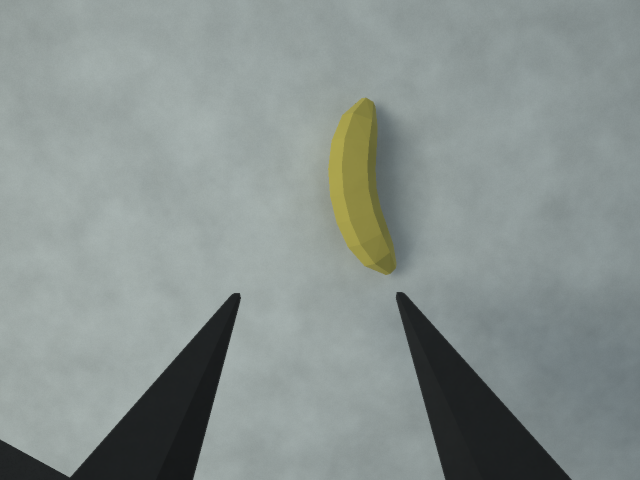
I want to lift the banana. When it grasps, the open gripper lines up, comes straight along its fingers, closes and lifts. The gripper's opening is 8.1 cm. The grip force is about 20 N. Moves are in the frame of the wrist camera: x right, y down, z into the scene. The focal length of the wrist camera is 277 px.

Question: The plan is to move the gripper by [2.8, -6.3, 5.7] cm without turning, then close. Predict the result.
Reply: It's held firmly, and lifts cleanly.

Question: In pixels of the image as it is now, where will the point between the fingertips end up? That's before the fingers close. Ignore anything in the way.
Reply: [356, 192]

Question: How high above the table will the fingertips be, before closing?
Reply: 1.1 cm
